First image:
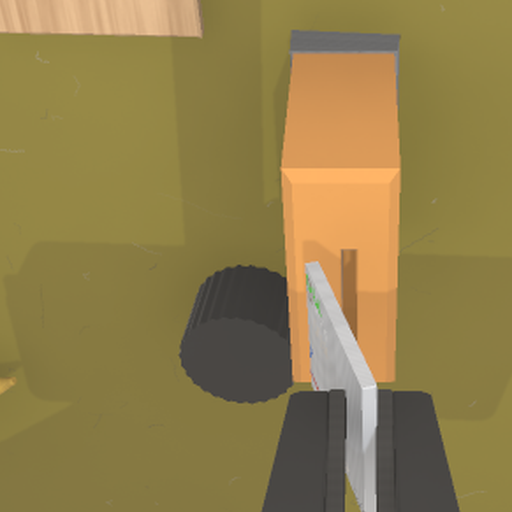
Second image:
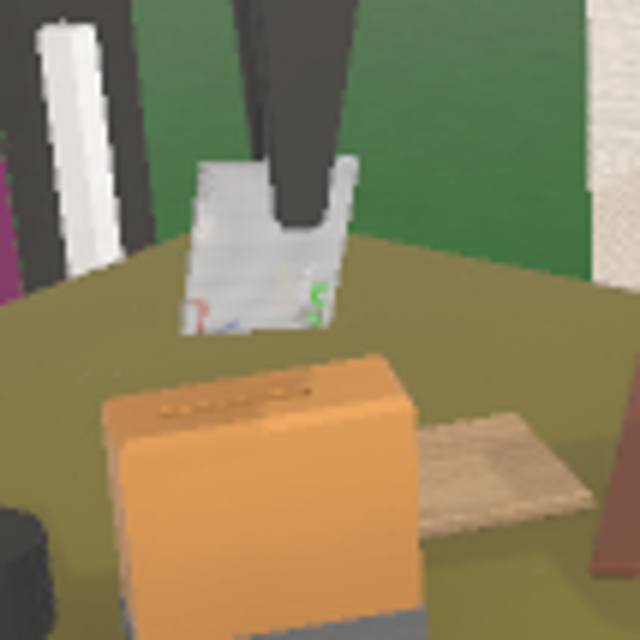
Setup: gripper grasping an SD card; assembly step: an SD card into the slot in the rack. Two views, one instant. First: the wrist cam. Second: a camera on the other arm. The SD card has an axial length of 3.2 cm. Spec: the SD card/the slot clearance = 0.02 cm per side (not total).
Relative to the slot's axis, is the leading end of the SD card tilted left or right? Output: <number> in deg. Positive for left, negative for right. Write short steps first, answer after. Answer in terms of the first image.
Leading end at (314, 324)
30 mm back along its center line: (366, 446)
If it were straight, that would be at (306, 472)
The difference has a component of 58.9 px right
At about 7.23 px/mm, that's 58.9 / 7.23 = 8.1 mm
Its back end leans asin(8.1 / 30) = 16° that way, so its leading end points left
Answer: +16

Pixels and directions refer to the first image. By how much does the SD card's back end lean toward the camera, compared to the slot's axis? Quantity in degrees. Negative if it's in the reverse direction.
+8

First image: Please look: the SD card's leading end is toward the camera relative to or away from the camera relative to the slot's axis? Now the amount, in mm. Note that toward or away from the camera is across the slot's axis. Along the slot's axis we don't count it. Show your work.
The first image: leading end at (314, 324), slot at (349, 305)
The second image: leading end at (255, 327), slot at (235, 403)
Let g be the gap along the axis, d the offset away from the first image's camera, and s the offset to the right in the first image
s ≈ -5.7 mm
In the first image it looks 3.1 mm out along the axis: 0.67 g + 0.74 d + 0.02 s = 3.1
In the second image it looks 12.0 mm out along the axis: 0.89 g - 0.06 d - 0.45 s = 12.0
Solving: g = 10.3 mm, d = -5.0 mm
Answer: 5.0 mm toward

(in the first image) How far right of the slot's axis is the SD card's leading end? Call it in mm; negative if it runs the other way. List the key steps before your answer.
Leading end at (314, 324), slot at (349, 305)
Gap along the axis ≈ 10.3 mm
Pushed straight in, it lands at (316, 282)
Its miss has a component of 33.4 px left
Scale that way ≈ 5.86 px/mm
Offset = 33.4 / 5.86 = 5.7 mm
Answer: -5.7
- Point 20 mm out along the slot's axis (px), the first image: (348, 390)
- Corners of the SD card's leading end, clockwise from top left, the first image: (304, 262), (317, 260), (323, 381), (311, 383)
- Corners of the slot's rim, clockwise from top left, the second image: (159, 412), (307, 388), (311, 395), (162, 419)
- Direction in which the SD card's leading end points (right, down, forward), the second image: [-0.06, 0.69, 0.72]
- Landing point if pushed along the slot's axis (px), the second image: (259, 383)

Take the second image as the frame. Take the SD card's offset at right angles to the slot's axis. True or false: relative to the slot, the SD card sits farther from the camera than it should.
True

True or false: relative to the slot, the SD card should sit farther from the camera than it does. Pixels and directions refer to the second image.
False

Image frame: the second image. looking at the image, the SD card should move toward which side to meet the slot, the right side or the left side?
the left side

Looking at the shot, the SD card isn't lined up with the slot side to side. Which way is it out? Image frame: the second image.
Right
